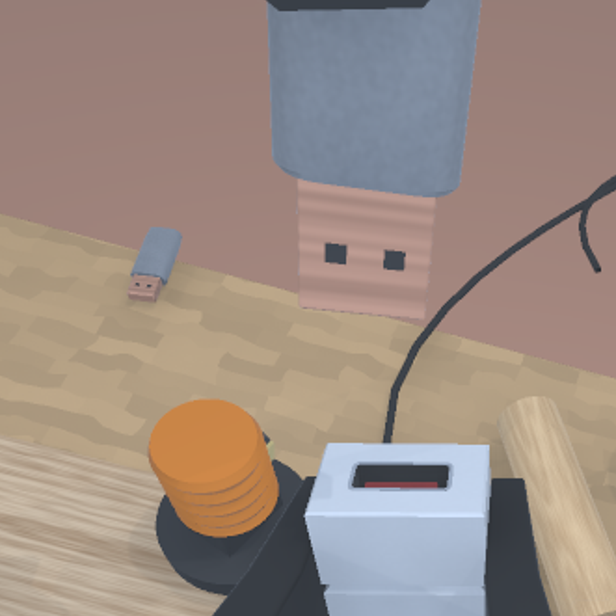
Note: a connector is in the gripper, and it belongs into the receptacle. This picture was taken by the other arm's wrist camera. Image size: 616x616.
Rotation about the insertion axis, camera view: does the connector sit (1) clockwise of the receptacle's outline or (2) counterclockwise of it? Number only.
2
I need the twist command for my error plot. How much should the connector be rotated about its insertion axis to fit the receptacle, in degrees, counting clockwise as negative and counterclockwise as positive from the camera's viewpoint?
-9°
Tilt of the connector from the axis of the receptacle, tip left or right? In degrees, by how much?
10° left
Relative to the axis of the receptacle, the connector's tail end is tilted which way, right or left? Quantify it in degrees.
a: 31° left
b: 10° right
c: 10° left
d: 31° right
b
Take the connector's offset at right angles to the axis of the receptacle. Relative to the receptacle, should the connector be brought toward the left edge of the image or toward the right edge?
It should be brought toward the right edge.
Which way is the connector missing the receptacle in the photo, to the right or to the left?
It's missing it to the left.
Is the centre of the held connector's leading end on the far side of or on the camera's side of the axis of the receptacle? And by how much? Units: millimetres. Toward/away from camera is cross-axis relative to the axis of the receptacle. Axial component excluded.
9.0 mm to the camera's side
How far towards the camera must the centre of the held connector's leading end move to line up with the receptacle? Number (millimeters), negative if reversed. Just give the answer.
-9.0
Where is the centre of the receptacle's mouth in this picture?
[401, 476]
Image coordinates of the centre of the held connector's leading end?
[362, 305]
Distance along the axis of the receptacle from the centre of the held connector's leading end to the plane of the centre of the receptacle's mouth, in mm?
28.6 mm
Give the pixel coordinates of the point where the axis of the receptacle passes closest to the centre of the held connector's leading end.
[374, 265]
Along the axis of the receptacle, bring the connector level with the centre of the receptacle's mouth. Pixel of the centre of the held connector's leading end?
[394, 522]
